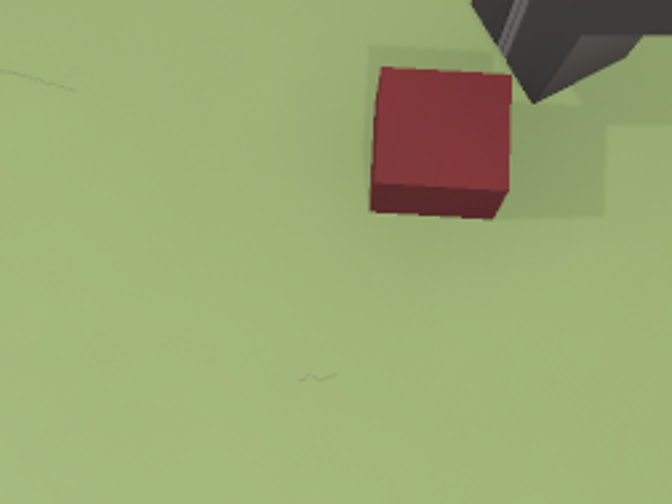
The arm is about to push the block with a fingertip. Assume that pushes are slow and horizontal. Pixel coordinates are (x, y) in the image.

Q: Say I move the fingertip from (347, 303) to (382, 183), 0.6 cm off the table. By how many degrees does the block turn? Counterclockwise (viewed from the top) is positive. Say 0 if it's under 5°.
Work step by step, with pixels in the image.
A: In the image, it goes mostly up.
The center of mass is at (438, 145).
The push's line passes left of the center of mass.
Pushing up, left of the center of mass, turns it clockwise.
Answer: -45
